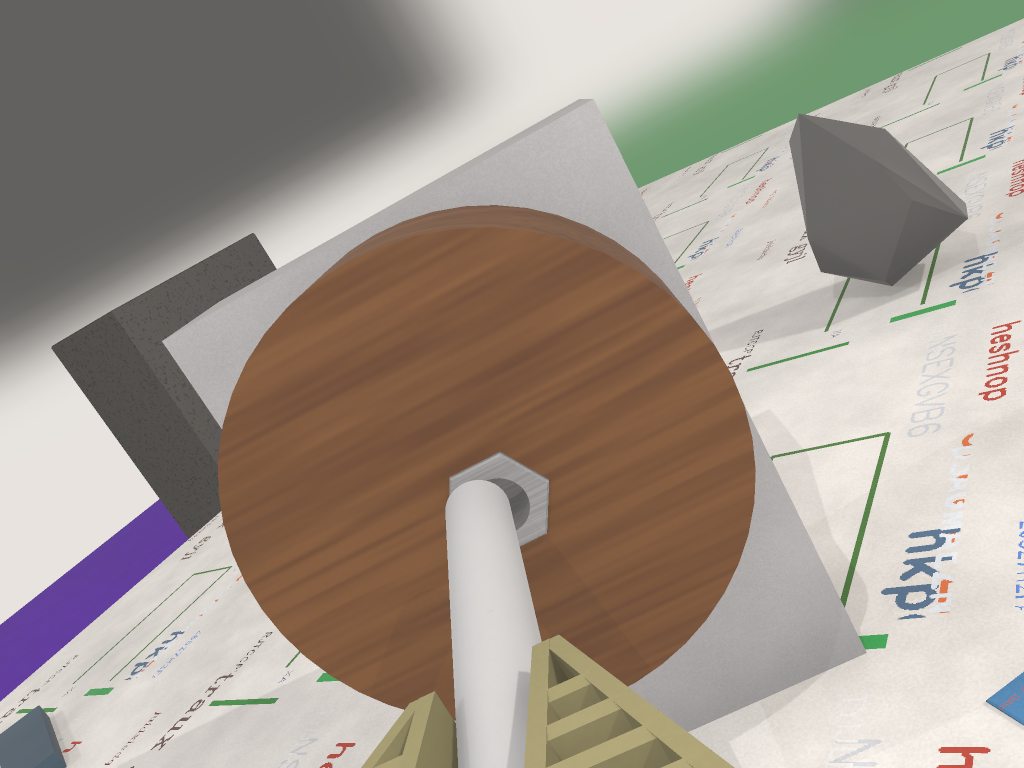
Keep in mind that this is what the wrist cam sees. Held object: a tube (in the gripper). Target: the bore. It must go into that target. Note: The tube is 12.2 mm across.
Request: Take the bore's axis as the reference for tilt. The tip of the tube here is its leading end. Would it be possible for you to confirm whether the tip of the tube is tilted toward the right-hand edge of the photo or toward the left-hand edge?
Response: It is tilted toward the left-hand edge.

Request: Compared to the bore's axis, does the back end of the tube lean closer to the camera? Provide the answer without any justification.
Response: yes

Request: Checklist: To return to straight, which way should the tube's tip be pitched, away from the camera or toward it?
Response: The tip should be pitched 3.1° toward the camera.

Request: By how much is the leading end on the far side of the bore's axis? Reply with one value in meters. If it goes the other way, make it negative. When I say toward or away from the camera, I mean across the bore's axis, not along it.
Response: -0.0032

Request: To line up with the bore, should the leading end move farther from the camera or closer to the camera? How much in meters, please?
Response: farther, 0.0032 m

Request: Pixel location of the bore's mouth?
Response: (498, 507)

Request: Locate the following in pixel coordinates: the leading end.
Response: (477, 510)

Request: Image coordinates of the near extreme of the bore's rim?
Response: (500, 478)

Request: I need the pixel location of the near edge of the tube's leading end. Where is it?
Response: (479, 480)

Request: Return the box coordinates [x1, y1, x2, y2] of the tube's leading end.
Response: [445, 480, 510, 540]

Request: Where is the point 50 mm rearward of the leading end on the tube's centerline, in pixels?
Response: (498, 654)

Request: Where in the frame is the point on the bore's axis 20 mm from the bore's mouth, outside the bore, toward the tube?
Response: (497, 555)

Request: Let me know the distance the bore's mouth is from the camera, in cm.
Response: 18.1 cm

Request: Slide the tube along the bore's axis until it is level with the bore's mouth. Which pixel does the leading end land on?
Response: (479, 491)

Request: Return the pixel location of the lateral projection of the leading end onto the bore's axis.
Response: (498, 527)
